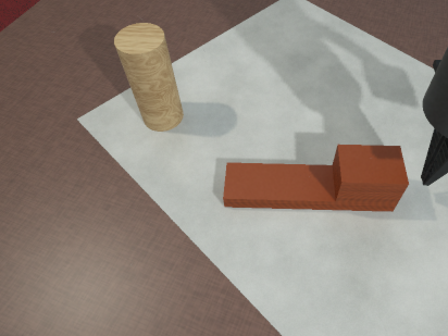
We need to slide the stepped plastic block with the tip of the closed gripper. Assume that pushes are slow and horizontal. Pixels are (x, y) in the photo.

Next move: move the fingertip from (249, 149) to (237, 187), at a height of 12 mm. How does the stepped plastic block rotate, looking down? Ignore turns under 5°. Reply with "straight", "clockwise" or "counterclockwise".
counterclockwise
